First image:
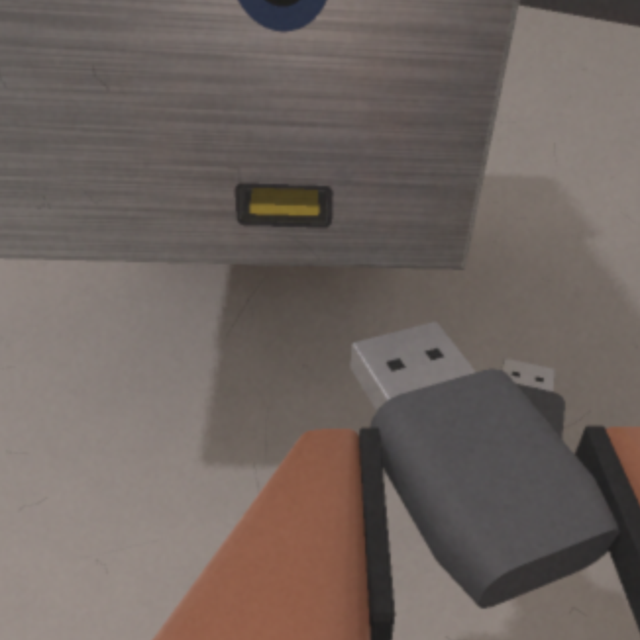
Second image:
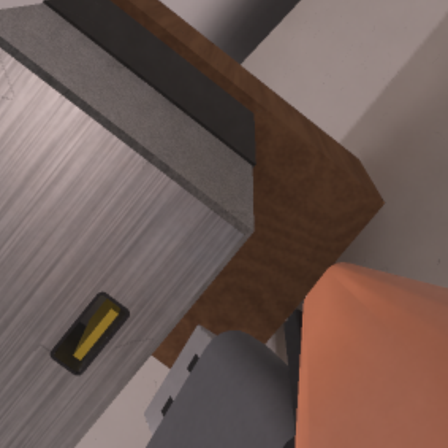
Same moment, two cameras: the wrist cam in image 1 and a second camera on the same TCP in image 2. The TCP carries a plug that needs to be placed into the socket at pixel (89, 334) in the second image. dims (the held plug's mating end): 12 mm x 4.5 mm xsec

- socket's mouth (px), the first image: [284, 206]
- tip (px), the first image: [393, 344]
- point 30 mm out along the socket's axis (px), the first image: [279, 322]
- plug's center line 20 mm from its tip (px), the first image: [471, 457]
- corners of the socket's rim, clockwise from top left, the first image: [238, 187], [329, 190], [328, 224], [240, 221]
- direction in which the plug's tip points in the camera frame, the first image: [-0.39, -0.72, 0.57]
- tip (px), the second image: [185, 377]
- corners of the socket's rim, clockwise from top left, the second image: [101, 294], [127, 313], [78, 373], [52, 354]
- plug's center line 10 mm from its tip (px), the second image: [205, 408]
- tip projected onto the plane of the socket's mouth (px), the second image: [197, 301]
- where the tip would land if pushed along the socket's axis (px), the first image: [379, 270]

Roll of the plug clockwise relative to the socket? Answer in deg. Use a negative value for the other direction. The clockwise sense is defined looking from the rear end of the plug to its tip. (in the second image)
-3

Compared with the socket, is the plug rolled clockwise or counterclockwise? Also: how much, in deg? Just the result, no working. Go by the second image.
3 degrees counterclockwise

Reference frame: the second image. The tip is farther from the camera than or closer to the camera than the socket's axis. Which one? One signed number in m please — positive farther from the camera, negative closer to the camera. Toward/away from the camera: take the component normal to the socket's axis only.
-0.010

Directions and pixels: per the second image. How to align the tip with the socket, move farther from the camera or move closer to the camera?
farther

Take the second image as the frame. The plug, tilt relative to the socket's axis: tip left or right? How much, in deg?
13 degrees left

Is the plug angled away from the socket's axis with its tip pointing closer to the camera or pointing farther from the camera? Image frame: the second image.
farther

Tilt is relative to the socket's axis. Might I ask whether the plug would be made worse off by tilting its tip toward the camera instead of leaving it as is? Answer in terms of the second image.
No

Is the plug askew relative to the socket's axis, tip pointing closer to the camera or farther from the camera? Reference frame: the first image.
closer
